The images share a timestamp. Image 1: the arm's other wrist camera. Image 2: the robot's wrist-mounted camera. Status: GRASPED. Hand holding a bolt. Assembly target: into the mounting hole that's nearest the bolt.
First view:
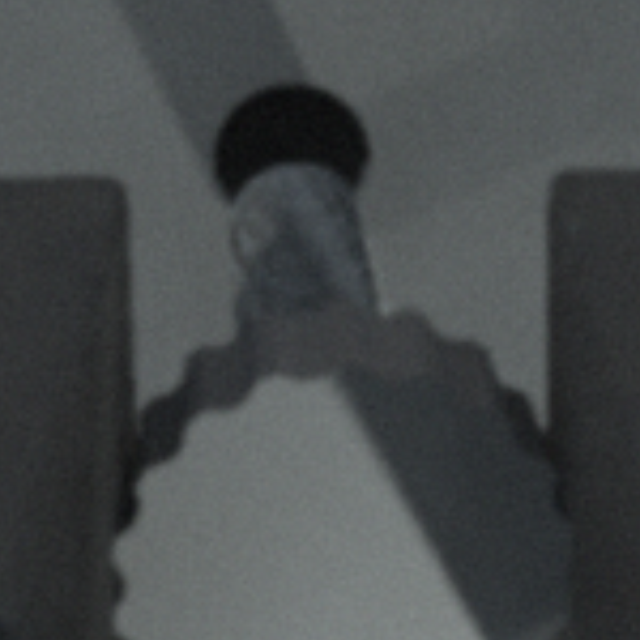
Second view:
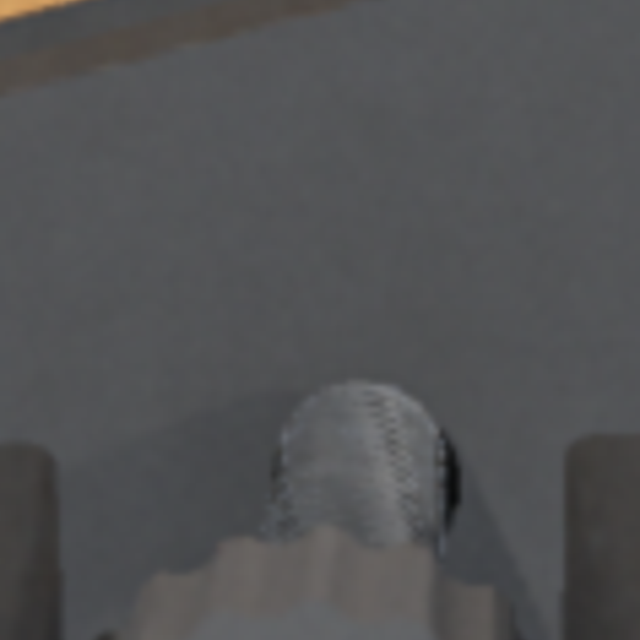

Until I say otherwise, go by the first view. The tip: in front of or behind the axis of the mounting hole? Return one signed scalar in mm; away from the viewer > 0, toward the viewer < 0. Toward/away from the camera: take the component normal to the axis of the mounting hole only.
+2.8
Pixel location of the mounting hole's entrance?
[291, 158]
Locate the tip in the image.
[296, 225]
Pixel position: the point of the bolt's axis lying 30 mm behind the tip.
[334, 489]
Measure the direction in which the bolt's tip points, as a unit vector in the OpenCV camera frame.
[-0.07, -0.23, 0.97]
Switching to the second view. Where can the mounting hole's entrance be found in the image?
[366, 485]
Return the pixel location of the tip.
[361, 456]
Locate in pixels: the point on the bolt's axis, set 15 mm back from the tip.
[345, 588]
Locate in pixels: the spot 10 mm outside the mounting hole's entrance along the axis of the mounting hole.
[357, 569]
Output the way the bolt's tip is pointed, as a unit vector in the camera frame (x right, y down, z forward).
[0.06, -0.23, 0.97]
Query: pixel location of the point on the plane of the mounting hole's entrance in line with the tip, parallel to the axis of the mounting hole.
[364, 430]
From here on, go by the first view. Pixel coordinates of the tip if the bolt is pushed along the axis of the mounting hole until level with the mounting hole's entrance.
[293, 203]
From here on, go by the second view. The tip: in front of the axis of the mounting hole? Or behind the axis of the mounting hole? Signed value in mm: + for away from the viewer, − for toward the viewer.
-2.8
